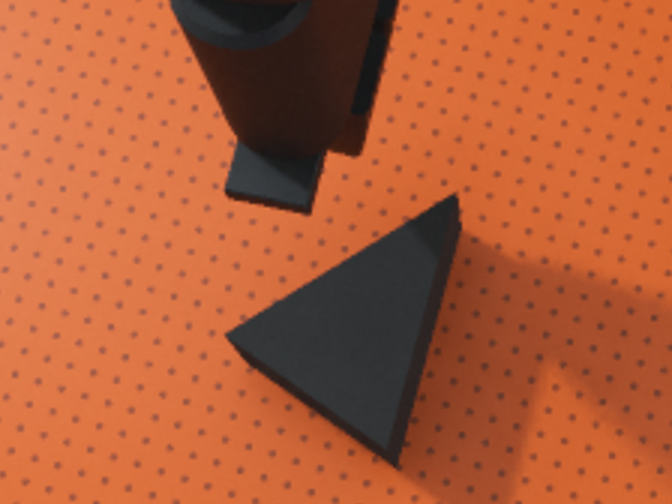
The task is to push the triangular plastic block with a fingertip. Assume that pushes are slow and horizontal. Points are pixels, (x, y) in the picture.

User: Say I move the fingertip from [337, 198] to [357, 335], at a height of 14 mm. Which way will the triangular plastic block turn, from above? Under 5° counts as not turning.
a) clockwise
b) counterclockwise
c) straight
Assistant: c
